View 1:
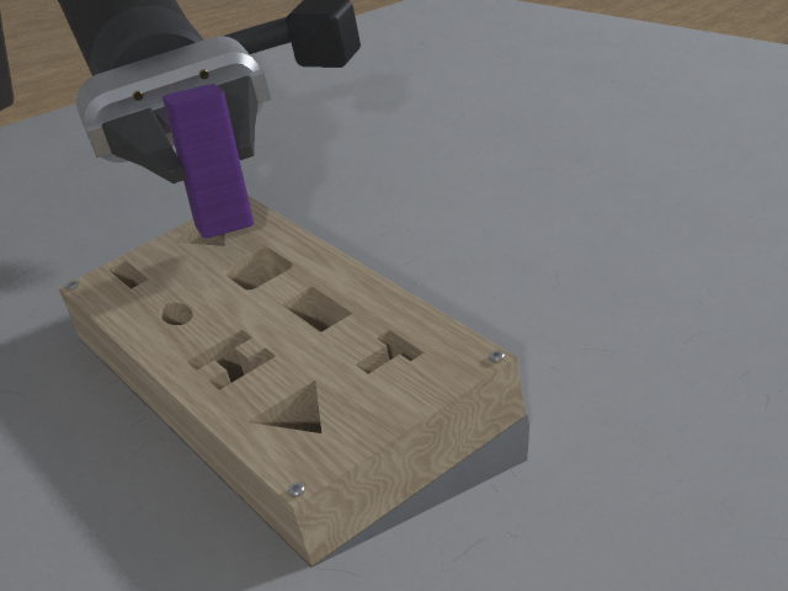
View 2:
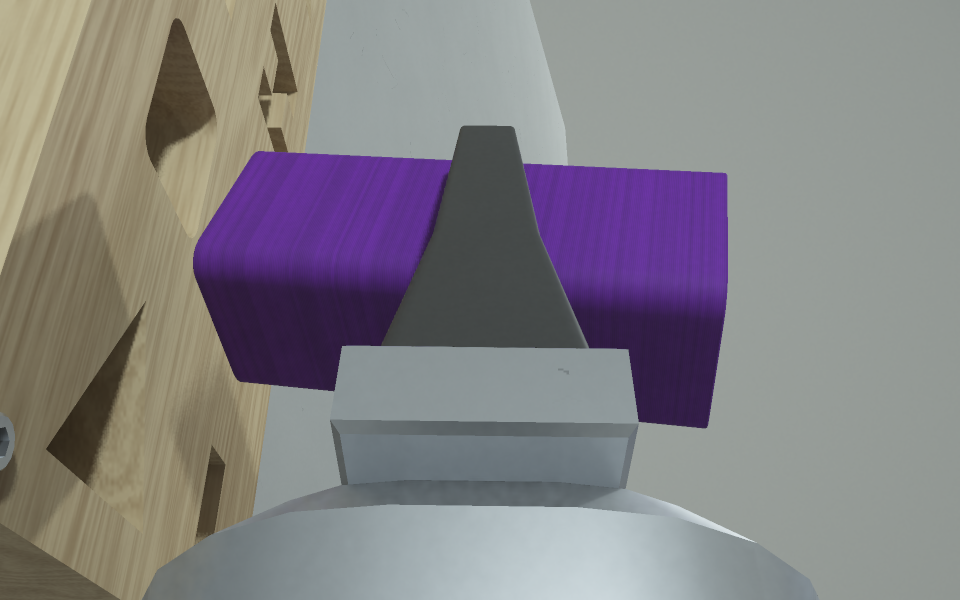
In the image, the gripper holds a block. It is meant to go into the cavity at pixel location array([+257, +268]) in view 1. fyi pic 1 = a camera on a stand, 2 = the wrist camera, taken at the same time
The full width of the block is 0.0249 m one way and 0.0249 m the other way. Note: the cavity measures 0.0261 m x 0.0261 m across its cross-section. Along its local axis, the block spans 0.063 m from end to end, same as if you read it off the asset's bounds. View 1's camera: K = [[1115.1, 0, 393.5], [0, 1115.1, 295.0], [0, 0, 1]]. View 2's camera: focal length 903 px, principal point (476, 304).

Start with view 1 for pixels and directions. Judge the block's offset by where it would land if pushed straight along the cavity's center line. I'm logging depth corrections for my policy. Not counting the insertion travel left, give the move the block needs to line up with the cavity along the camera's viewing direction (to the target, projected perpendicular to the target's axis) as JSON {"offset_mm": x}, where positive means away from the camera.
{"offset_mm": -24}
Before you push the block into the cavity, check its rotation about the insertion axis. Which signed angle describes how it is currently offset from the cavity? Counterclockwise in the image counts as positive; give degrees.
-15.6°
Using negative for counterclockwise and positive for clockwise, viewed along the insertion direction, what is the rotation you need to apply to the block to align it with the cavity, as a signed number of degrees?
-15.6°
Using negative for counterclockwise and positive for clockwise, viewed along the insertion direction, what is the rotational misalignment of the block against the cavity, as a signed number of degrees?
+15.6°
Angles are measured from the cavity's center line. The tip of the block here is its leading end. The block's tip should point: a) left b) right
b
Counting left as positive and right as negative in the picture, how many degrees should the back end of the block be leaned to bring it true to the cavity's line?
3.5°
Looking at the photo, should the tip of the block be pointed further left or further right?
It should be pointed further right.
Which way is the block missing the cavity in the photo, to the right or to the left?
It's missing it to the left.
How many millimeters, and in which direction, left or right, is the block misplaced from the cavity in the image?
9 mm, left
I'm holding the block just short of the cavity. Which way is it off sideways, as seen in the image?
Left.
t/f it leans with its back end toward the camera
false
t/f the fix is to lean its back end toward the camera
true
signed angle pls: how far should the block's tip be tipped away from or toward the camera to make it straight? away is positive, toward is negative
+10.6°
